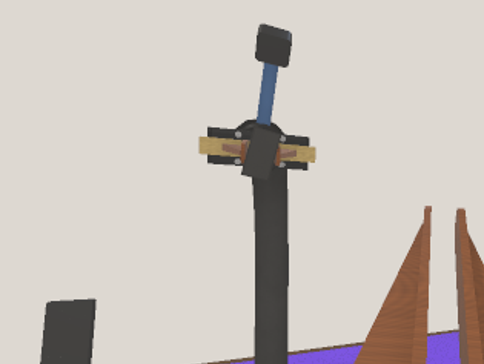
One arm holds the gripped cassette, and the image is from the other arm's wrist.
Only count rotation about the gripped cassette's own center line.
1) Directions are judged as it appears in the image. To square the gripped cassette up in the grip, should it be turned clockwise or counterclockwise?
counterclockwise

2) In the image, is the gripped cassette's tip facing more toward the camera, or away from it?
toward

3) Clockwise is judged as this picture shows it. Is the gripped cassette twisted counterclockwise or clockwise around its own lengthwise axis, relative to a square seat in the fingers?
clockwise

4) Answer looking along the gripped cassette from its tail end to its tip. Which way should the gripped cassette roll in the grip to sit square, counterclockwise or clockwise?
clockwise
